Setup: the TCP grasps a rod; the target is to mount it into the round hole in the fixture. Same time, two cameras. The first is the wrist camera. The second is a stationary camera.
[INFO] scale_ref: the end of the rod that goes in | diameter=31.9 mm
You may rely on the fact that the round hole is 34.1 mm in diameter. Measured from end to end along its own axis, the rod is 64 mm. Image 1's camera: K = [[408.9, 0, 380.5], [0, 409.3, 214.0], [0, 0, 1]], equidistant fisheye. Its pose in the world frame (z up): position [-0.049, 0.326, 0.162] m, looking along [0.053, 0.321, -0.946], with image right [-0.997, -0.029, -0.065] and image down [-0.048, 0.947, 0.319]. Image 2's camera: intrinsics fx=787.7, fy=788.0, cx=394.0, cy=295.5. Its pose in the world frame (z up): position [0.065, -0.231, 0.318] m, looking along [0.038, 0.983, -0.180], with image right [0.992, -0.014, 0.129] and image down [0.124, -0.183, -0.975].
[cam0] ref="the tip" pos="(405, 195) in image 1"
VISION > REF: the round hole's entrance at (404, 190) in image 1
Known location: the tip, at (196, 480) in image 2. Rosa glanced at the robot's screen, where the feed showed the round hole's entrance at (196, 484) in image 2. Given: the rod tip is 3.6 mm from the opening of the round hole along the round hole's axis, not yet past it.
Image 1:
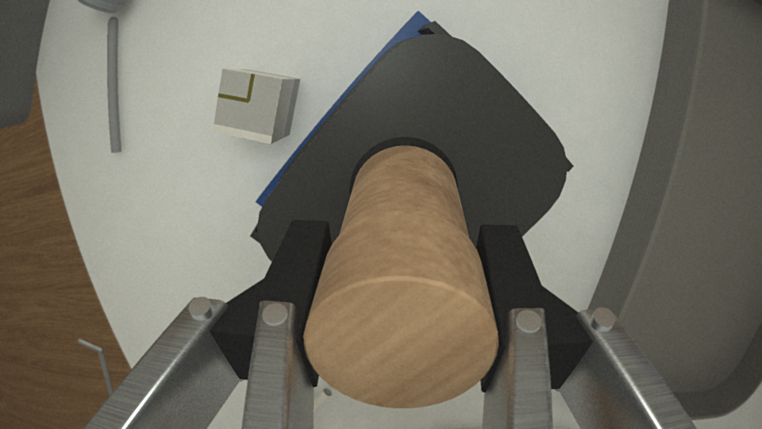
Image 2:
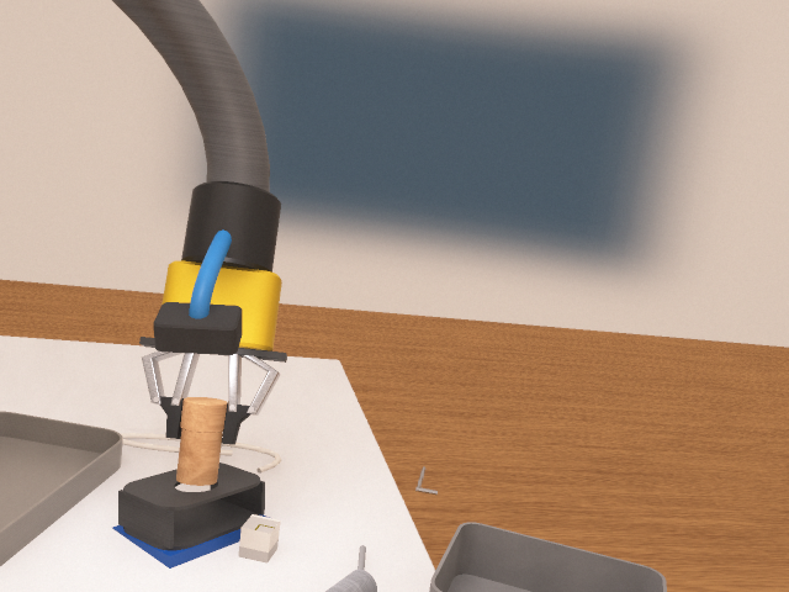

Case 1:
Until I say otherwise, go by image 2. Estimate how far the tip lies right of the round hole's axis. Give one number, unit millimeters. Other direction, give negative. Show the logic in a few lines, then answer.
Tip at (196, 480), round hole at (196, 484)
Gap along the axis ≈ 3.6 mm
Pushed straight in, it lands at (196, 484)
Its miss has a component of 0.0 px right
Scale that way ≈ 1.3 px/mm
Offset = 0.0 / 1.3 = 0.0 mm
Final answer: 0.0

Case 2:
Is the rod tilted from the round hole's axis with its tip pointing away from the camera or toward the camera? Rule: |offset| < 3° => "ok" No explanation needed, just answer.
toward

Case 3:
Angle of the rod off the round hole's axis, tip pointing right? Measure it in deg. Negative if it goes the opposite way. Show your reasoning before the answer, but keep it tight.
Tip at (196, 480)
50 mm back along its center line: (203, 417)
If it were straight, that would be at (197, 418)
The difference has a component of 6.8 px right
At about 1.3 px/mm, that's 6.8 / 1.3 = 5.2 mm
Its back end leans asin(5.2 / 50) = 6° that way, so its tip points left
Final answer: -6
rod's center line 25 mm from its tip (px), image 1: (404, 238)
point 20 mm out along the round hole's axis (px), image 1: (410, 215)
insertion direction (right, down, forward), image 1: [-0.03, -0.40, 0.92]
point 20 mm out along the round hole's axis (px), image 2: (196, 460)
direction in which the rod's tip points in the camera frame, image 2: [-0.12, 0.99, 0.01]
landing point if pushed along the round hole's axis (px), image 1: (404, 191)
